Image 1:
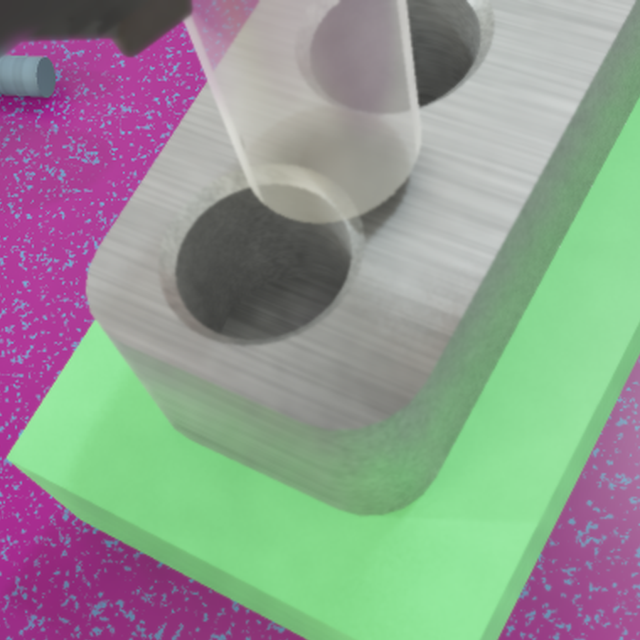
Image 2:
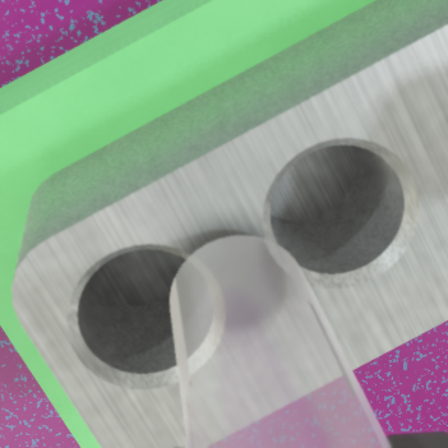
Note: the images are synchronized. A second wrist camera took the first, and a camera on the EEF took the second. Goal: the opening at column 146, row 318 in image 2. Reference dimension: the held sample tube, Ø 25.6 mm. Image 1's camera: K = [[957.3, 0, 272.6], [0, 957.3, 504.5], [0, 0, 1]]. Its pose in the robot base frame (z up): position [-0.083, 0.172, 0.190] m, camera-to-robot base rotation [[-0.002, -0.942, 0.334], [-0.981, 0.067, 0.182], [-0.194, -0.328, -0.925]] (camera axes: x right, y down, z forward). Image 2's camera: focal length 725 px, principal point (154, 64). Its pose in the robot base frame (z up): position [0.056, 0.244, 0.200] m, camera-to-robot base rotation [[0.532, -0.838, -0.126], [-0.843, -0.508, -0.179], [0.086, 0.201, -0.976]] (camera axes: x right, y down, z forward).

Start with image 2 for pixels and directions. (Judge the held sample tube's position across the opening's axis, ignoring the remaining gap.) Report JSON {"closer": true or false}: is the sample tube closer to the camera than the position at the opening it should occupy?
{"closer": true}
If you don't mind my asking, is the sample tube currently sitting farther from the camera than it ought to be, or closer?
closer
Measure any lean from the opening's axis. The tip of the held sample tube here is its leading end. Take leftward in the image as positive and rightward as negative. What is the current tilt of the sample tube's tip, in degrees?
-2°
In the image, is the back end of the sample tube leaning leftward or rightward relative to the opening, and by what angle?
Leftward, 2°
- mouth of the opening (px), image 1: (259, 251)
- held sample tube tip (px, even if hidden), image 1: (331, 149)
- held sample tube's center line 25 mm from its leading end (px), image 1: (297, 15)
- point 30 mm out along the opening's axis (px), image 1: (205, 103)
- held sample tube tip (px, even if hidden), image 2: (238, 296)
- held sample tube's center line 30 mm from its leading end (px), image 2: (270, 404)
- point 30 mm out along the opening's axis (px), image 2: (161, 426)
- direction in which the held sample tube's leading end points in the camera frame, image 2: [-0.05, -0.21, 0.98]
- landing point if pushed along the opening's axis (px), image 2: (234, 288)
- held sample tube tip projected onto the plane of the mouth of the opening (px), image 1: (334, 163)
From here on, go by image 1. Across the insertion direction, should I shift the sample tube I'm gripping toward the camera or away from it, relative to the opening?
I should shift it toward the camera.
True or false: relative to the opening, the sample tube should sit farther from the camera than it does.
False
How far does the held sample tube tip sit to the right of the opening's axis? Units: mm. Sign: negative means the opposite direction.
13.9
